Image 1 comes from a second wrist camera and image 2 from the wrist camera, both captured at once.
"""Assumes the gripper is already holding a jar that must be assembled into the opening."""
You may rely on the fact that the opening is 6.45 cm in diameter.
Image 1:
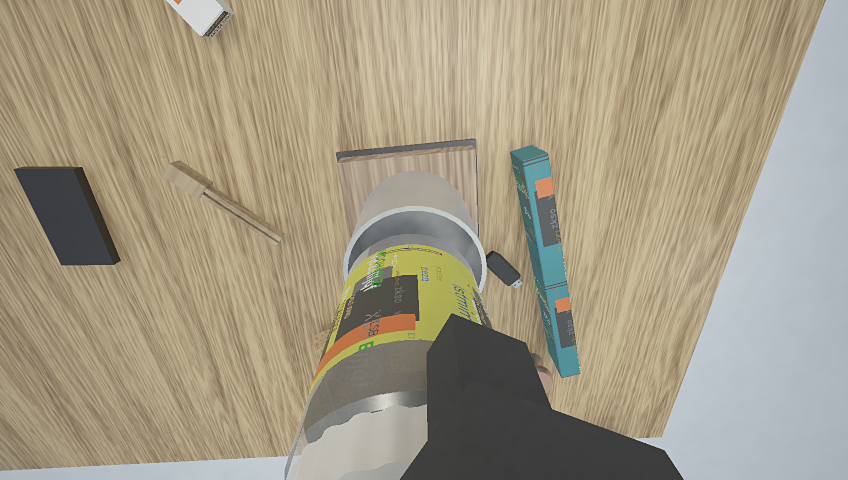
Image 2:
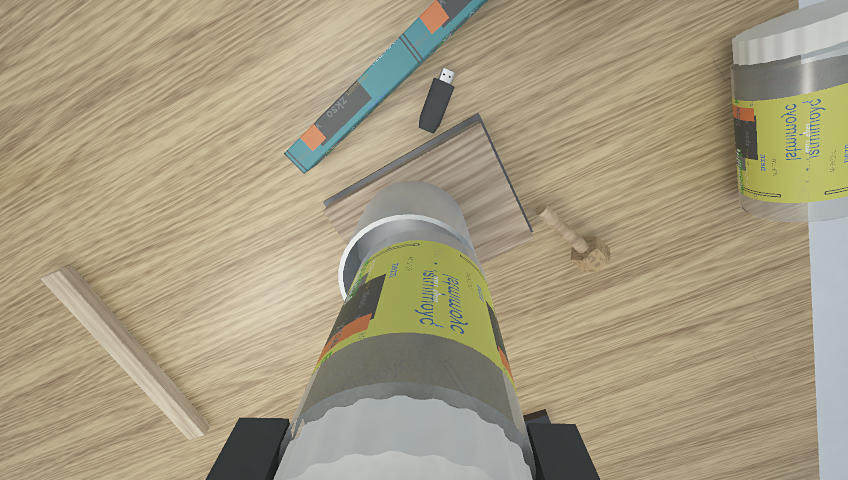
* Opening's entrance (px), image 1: (415, 274)
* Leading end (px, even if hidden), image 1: (411, 292)
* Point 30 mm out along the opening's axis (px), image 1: (415, 311)
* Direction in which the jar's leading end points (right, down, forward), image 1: [-0.05, -0.41, 0.91]
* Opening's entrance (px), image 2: (409, 281)
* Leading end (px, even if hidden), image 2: (421, 288)
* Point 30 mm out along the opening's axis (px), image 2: (407, 317)
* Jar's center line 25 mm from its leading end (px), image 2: (418, 320)
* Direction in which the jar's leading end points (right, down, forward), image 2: [0.03, -0.40, 0.92]
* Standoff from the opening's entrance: 7.4 mm
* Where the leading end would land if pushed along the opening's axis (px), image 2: (421, 281)
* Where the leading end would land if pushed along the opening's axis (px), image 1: (411, 283)
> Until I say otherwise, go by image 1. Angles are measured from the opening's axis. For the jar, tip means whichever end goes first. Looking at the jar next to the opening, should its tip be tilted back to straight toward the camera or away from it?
Its tip should be tilted back toward the camera.
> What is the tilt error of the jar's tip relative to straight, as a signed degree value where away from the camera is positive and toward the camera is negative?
+1.8°
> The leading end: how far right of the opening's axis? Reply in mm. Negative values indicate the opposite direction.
-1.8
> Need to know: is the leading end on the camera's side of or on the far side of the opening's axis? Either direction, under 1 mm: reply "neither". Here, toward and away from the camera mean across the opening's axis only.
Far side
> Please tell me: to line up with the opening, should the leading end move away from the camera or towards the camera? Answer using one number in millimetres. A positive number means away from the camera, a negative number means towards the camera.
-5.5
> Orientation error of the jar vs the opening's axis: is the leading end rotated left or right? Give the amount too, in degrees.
1.0° left
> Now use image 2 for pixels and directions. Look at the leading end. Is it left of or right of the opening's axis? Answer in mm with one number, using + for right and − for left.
5.7
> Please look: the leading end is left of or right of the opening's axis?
Right
